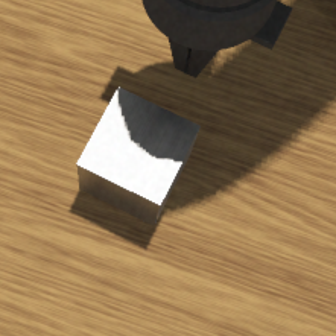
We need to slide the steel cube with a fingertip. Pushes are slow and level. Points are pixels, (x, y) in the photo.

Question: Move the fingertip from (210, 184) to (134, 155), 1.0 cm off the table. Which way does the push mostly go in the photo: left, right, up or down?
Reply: left

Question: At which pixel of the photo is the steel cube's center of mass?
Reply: (137, 159)

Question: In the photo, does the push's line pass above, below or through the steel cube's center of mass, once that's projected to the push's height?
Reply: Above it

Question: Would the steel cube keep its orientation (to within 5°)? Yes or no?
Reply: No
